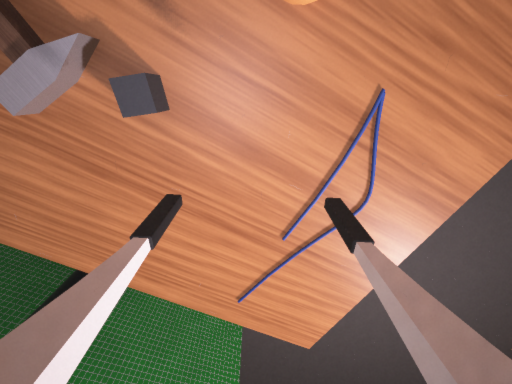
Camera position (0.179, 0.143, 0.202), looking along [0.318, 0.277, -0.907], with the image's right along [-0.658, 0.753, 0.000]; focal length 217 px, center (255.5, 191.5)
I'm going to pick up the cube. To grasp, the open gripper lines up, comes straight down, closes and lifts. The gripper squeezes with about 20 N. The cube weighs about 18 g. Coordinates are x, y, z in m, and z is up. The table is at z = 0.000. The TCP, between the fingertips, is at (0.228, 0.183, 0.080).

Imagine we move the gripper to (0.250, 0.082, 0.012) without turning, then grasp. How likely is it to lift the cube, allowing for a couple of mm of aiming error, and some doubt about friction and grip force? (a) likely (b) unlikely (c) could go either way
a

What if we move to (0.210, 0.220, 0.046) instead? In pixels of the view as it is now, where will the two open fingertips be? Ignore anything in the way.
(246, 192) and (359, 194)

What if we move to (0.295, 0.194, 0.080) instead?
(144, 268) and (265, 270)
